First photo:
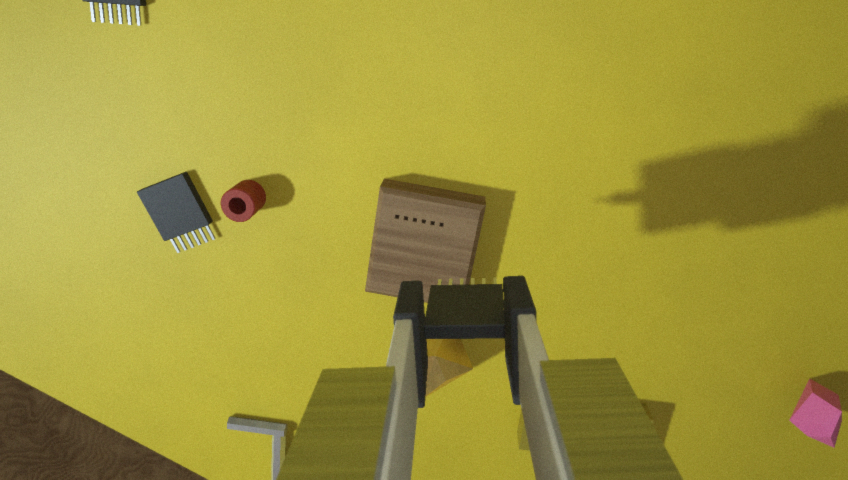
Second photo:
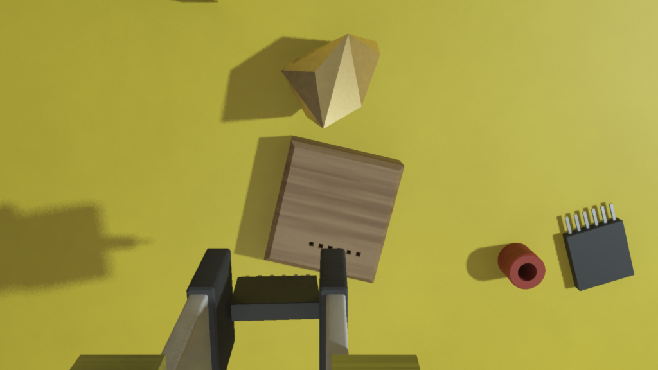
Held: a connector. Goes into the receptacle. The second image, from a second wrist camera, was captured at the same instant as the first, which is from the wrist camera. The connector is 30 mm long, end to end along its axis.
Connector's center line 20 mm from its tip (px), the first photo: (465, 312)
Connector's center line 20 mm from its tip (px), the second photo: (276, 298)
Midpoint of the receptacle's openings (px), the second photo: (334, 249)
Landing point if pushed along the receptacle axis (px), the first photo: (467, 233)

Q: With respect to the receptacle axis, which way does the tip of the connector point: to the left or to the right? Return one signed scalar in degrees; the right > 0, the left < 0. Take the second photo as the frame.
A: -2

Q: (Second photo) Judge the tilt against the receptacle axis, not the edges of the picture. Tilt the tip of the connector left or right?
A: Right
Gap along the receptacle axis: 4.34 cm

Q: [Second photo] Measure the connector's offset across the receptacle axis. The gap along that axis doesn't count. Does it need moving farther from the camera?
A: Yes.

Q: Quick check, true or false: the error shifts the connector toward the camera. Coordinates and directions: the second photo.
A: True
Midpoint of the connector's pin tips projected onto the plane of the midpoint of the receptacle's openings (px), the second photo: (283, 233)

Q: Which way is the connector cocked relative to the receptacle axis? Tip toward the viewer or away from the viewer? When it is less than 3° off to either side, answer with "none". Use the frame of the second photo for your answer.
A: Away

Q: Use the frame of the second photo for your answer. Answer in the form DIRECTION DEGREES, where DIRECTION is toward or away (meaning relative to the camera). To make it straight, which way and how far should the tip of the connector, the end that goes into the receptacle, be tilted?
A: toward 4

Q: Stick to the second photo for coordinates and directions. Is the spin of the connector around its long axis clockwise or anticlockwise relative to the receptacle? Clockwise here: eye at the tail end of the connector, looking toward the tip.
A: Anticlockwise

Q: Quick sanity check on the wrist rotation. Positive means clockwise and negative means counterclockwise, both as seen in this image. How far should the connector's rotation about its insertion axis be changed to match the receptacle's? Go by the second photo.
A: 13°
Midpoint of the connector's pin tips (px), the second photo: (277, 276)
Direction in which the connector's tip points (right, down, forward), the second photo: [-0.06, -0.14, 0.99]
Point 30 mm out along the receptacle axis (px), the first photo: (412, 249)
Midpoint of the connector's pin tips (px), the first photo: (467, 279)
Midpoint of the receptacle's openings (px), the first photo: (419, 220)
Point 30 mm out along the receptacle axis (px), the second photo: (338, 278)

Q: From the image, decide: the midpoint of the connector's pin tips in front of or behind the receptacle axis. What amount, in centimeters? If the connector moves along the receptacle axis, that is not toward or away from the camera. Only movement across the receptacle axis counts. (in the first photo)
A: Behind, 0.29 cm

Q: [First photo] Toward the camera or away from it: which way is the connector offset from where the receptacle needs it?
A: Away
